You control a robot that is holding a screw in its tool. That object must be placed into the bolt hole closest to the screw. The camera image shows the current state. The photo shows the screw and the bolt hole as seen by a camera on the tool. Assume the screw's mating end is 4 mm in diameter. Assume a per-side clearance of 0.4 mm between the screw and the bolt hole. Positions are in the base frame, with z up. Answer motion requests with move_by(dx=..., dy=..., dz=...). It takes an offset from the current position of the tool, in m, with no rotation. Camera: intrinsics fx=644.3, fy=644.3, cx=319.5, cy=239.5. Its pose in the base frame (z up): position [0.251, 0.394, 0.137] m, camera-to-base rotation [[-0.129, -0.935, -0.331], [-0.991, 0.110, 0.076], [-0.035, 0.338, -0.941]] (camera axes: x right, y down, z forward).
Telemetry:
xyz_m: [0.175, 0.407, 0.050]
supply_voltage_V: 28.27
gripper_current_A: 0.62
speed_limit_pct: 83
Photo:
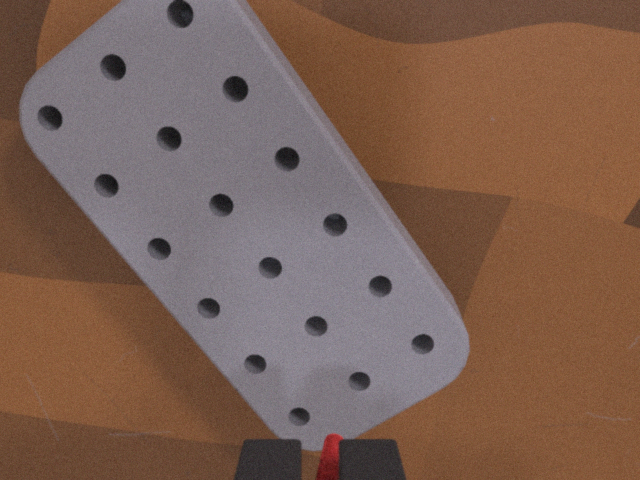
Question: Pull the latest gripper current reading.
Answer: 0.62 A

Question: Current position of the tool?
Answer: [0.175, 0.407, 0.050]
